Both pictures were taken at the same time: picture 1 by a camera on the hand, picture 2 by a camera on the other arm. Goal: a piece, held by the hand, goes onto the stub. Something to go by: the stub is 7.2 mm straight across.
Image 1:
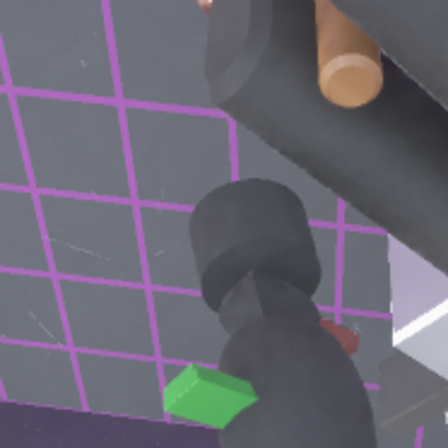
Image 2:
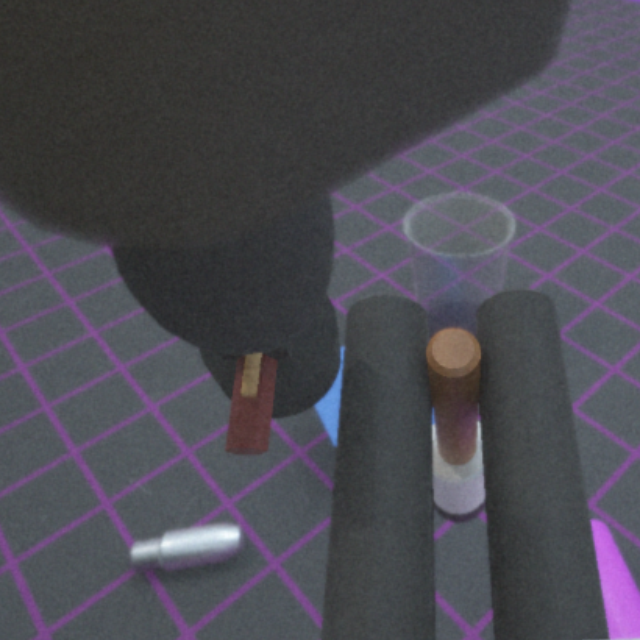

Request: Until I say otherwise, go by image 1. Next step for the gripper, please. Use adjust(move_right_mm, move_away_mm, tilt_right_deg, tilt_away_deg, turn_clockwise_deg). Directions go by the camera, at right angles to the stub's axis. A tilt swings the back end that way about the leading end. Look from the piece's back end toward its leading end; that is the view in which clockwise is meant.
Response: adjust(13.0, -17.1, -10, 1, 0)
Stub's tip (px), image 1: (351, 86)
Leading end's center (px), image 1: (247, 222)
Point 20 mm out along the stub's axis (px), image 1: (361, 220)
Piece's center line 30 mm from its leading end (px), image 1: (294, 418)
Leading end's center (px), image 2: (280, 359)
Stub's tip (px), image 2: (453, 349)
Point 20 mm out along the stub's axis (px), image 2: (449, 262)
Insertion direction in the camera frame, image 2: [0.01, 0.56, 0.83]
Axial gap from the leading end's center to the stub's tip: 4 mm
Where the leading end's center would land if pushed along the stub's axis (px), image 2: (287, 372)
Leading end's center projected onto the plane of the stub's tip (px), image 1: (247, 199)
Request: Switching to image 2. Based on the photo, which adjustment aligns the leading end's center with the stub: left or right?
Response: Right
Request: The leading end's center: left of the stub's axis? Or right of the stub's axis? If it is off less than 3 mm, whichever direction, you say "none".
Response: Left
